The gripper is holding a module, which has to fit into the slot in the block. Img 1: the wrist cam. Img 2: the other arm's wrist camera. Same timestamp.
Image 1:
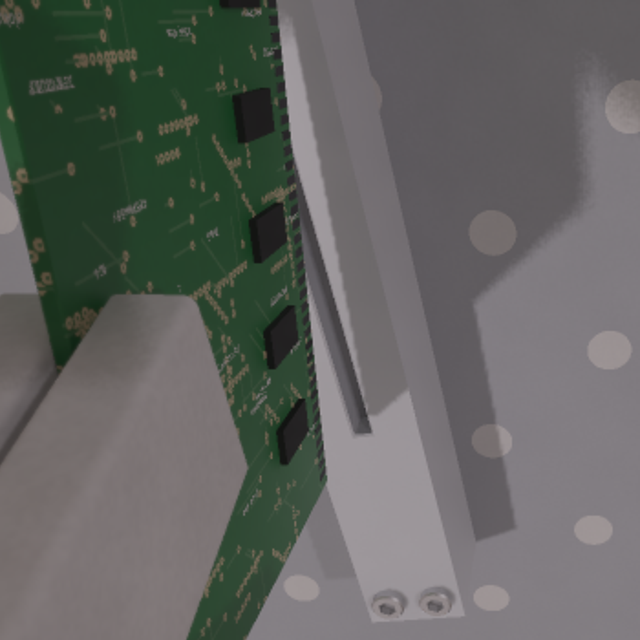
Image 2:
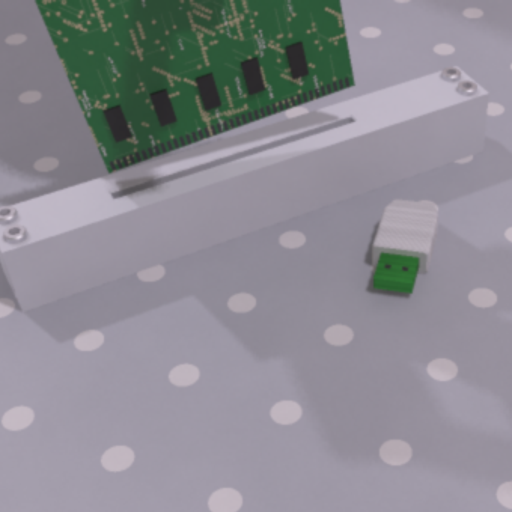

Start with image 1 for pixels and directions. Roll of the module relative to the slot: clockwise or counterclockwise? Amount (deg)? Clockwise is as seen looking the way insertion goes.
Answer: Clockwise, 8°
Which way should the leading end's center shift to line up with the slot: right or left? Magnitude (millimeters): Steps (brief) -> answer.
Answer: Leading end at [296, 235], slot at [298, 213]
Gap along the axis ≈ 8.7 mm
Pushed straight in, it lands at [311, 214]
Its miss has a component of 13.1 px right
Scale that way ≈ 6.48 px/mm
Offset = 13.1 / 6.48 = 2.0 mm
Final answer: Left, 2.0 mm
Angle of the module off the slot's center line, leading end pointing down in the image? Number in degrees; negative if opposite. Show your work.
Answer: Leading end at [296, 235]
30 mm back along its center line: [223, 297]
If it were straight, that would be at [228, 332]
The difference has a component of 35.1 px up in the image
At about 8.01 px/mm, that's 35.1 / 8.01 = 4.4 mm
Its rear end leans asin(4.4 / 30) = 8° that way, so its leading end points down in the image
Final answer: 8
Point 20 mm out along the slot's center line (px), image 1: [259, 266]
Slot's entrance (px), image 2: [237, 155]
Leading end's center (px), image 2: [233, 127]
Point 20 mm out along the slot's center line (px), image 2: [231, 98]
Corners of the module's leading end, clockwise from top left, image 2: [113, 169], [348, 85], [349, 87], [114, 172]
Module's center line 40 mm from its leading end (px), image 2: [198, 9]
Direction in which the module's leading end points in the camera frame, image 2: [0.15, 0.64, 0.75]
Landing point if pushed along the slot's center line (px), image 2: [236, 151]
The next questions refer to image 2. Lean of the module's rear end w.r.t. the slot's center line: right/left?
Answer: Left
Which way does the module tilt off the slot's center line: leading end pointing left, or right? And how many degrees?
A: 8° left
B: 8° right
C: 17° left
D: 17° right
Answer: B
